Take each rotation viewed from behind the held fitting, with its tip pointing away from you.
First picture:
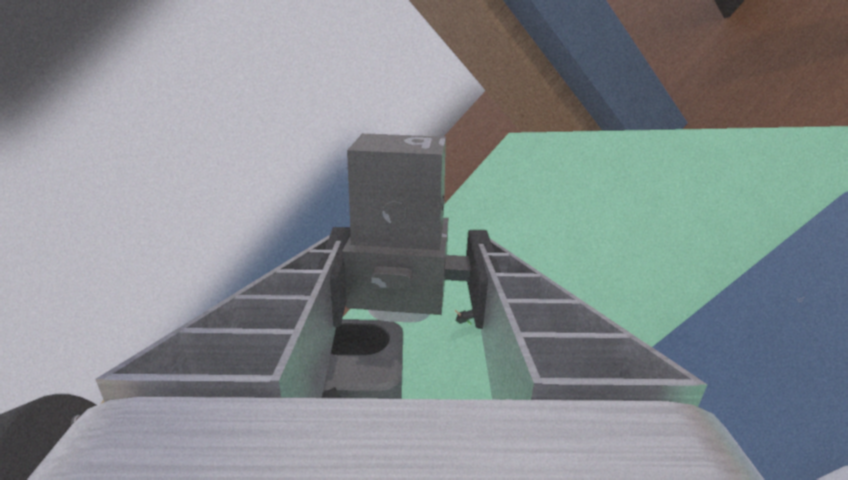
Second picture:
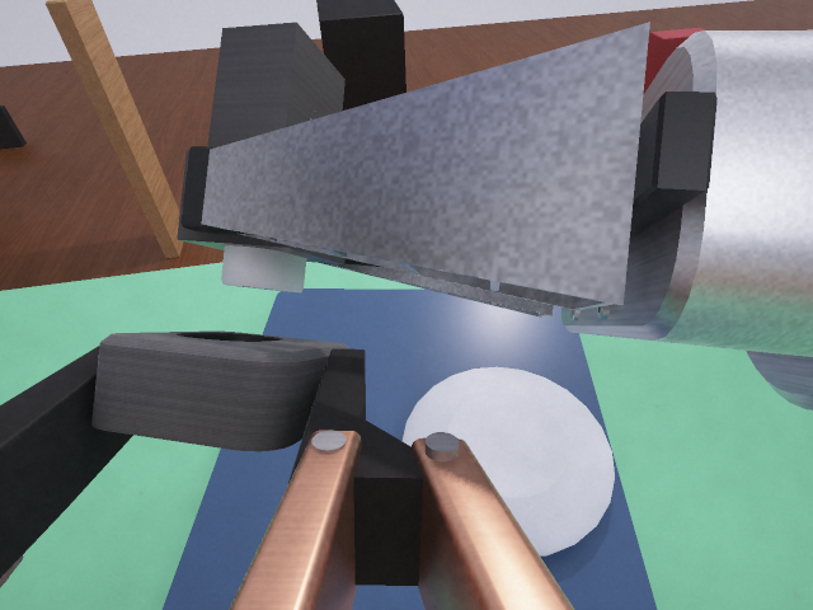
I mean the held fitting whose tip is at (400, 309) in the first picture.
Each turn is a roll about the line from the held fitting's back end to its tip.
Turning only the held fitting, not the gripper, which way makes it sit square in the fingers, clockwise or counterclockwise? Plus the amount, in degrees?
Counterclockwise, 6°
